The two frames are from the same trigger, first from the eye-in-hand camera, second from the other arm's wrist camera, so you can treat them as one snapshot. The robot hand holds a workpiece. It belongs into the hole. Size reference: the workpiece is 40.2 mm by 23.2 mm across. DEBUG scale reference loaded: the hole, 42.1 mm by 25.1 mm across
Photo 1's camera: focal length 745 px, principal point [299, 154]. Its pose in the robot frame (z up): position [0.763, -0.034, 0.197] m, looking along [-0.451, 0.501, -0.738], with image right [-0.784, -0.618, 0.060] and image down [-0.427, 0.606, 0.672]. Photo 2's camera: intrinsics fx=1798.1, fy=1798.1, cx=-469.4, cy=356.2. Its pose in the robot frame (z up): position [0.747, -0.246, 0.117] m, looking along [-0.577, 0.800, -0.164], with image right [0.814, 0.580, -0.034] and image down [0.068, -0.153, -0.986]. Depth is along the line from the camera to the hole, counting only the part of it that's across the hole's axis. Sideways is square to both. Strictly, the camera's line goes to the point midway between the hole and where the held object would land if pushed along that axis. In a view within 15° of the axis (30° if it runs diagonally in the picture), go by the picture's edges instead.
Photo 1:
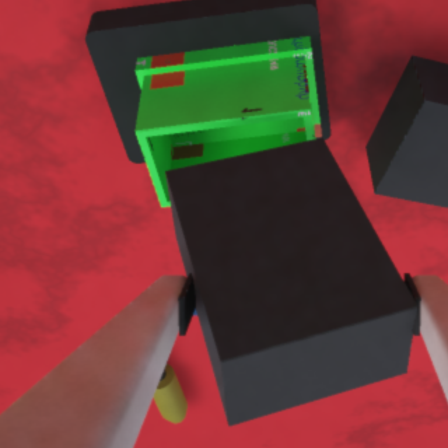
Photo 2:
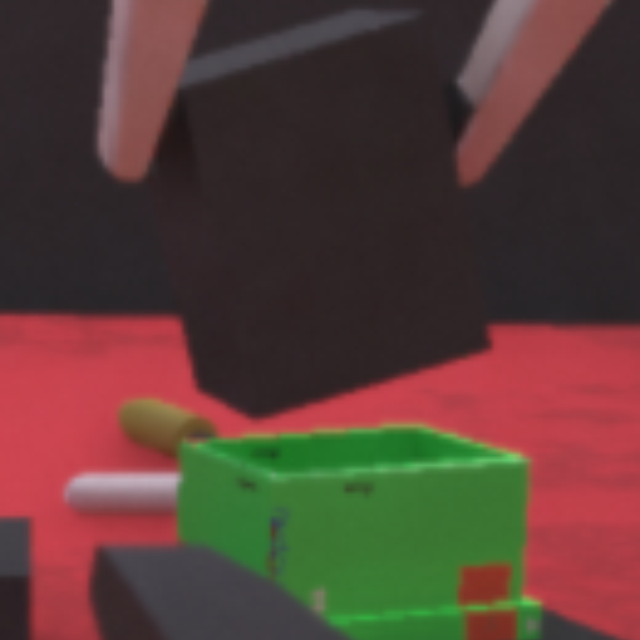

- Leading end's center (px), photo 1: [247, 187]
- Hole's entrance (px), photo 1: [232, 161]
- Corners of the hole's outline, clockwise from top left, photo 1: [145, 136], [303, 117], [313, 184], [167, 202]
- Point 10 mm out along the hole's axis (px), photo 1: [232, 187]
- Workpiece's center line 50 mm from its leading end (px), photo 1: [311, 342]
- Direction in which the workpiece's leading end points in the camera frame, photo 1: [-0.31, -0.61, 0.72]
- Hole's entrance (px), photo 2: [349, 449]
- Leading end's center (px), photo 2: [339, 372]
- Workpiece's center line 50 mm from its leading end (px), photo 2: [278, 86]
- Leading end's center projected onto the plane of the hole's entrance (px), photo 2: [335, 455]
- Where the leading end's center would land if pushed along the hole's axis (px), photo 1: [247, 150]
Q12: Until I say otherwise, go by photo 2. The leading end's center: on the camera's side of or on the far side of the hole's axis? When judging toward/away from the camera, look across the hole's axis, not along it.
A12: Camera's side
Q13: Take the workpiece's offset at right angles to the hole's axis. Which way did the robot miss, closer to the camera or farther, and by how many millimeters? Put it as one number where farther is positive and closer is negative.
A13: -5.5 mm
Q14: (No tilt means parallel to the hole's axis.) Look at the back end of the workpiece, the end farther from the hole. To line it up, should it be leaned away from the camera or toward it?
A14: Away
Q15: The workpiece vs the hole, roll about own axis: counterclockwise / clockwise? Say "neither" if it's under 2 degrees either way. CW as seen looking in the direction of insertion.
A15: Clockwise
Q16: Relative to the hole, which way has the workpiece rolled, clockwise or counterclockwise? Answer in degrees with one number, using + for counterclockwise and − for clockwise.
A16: -6
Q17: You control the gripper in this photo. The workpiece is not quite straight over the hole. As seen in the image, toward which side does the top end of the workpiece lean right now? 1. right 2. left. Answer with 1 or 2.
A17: 2
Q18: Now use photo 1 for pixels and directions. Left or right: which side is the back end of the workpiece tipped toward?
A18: Right
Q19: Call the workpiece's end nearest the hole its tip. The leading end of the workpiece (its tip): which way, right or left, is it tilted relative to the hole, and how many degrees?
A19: Left, 15°
